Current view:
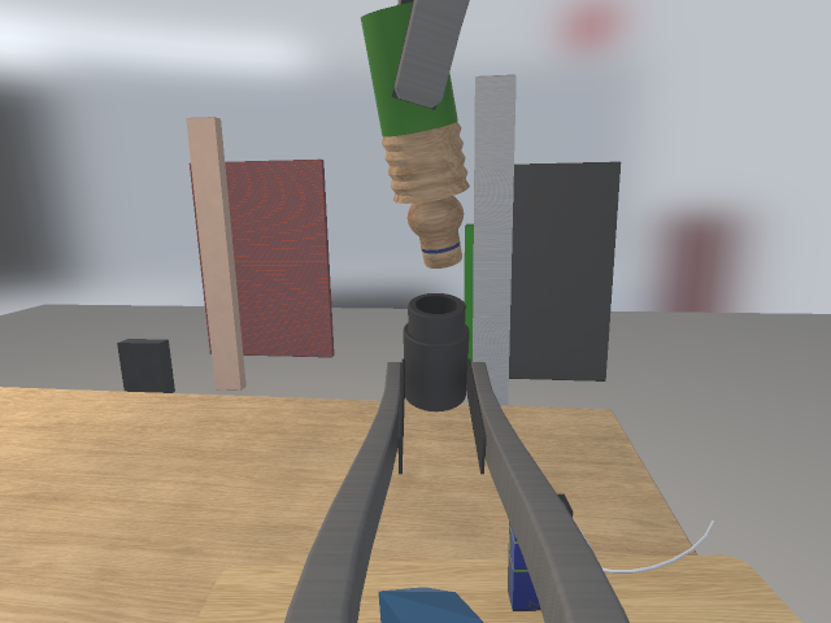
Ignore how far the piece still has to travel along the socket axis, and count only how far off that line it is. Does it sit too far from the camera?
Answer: Yes.
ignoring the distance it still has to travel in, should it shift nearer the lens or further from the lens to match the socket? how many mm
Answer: nearer the lens, 4 mm
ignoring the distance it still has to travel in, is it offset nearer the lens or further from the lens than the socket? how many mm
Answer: further from the lens, 4 mm
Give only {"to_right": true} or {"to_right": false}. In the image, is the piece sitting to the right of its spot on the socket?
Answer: {"to_right": true}
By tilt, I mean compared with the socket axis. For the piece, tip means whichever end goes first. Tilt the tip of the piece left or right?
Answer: Left
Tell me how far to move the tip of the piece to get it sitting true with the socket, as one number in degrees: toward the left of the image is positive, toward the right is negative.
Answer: 10.9°
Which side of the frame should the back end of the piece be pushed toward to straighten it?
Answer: Right
